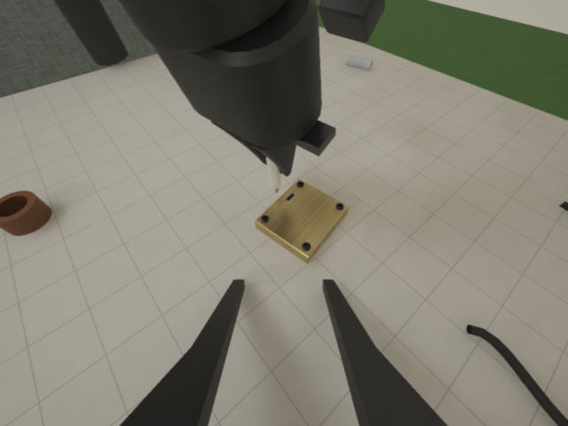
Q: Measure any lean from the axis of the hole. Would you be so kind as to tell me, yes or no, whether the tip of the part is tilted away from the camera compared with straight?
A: Yes
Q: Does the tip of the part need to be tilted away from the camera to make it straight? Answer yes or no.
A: no
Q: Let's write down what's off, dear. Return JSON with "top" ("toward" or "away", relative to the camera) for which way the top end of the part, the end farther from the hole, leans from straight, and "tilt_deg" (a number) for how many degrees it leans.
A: {"top": "toward", "tilt_deg": 3}
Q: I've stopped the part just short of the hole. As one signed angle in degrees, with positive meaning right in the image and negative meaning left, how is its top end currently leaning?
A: -4°
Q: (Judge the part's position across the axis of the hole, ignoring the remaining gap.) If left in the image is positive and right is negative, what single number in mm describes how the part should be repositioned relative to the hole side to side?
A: -10.1 mm
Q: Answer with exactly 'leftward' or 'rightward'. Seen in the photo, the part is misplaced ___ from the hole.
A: leftward
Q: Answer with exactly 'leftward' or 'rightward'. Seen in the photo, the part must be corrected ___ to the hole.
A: rightward
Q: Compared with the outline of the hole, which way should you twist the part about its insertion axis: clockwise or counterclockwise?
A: Twist it clockwise.
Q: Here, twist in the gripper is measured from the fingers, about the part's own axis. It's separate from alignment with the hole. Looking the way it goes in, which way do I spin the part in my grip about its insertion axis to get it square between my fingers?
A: Clockwise
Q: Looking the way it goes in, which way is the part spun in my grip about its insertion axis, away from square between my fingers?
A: Counterclockwise
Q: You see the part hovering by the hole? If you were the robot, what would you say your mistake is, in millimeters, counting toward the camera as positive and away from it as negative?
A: -7.4 mm
